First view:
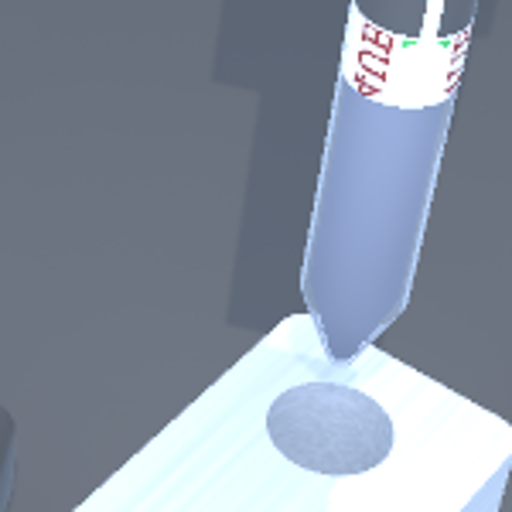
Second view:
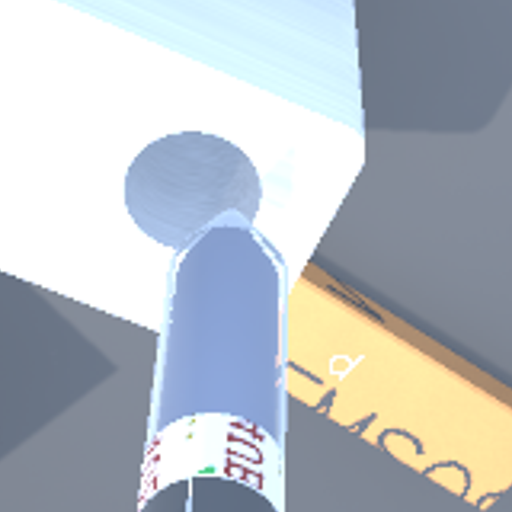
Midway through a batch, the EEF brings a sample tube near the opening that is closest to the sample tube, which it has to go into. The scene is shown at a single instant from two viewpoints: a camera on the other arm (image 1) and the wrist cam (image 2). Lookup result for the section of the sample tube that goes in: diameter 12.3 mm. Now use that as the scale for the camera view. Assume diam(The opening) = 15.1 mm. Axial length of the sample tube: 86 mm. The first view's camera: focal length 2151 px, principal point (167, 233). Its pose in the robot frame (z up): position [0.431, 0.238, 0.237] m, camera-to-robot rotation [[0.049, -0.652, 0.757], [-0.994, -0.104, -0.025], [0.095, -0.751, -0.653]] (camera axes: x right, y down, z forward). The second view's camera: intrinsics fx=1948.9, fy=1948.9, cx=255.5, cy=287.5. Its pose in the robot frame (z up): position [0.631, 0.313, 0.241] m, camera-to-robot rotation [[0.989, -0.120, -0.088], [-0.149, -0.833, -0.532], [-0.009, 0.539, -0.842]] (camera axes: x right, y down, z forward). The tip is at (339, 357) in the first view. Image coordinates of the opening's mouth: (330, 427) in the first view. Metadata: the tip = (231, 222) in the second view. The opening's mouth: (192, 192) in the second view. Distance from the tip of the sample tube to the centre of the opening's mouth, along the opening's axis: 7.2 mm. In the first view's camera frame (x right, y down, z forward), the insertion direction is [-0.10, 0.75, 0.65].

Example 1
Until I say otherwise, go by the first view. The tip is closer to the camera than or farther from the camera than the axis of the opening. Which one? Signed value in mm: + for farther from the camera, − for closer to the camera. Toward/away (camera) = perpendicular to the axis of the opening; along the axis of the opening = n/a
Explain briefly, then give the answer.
The first view: tip at (339, 357), opening at (330, 427)
The second view: tip at (231, 222), opening at (192, 192)
Let g be the gap along the axis, d the offset away from the first view's camera, and s the offset to the right in the first view
s ≈ -0.6 mm
In the first view it looks 8.2 mm out along the axis: 0.71 g + 0.71 d = 8.2
In the second view it looks 4.4 mm across the axis (right is positive): 1.0 d + 0.08 s = 4.4
Solving: g = 7.1 mm, d = 4.4 mm
So: +4.4

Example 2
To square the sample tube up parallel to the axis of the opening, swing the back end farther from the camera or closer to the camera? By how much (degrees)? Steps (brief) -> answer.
Tip at (339, 357)
30 mm back along its center line: (381, 160)
If it were straight, that would be at (381, 157)
The difference has a component of 2.8 px closer to the camera
At about 5.74 px/mm, that's 2.8 / 5.74 = 0.5 mm
Its back end leans asin(0.5 / 30) = 1° that way, so its tip points farther from the camera
So: farther, 1 deg

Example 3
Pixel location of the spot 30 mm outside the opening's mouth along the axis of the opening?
(370, 235)

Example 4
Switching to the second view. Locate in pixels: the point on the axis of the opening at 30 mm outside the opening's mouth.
(180, 348)

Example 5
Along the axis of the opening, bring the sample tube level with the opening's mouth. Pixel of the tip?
(233, 188)

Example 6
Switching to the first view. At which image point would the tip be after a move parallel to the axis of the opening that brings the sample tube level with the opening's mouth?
(330, 400)
